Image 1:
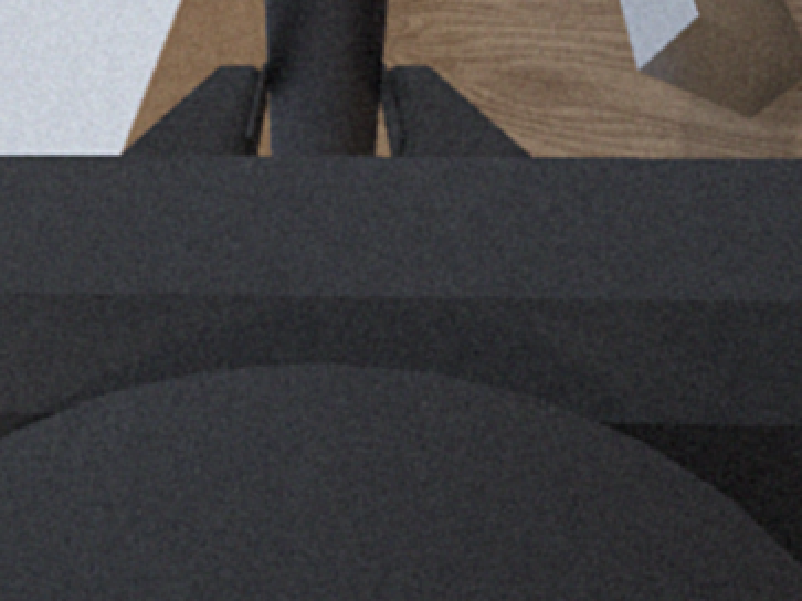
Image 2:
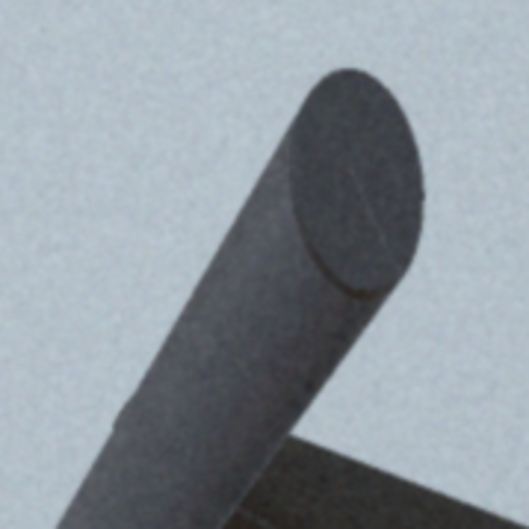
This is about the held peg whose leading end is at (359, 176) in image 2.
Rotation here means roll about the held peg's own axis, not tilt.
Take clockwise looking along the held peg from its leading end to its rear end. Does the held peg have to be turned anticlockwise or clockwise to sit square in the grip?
Clockwise

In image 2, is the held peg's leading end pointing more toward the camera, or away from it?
Toward
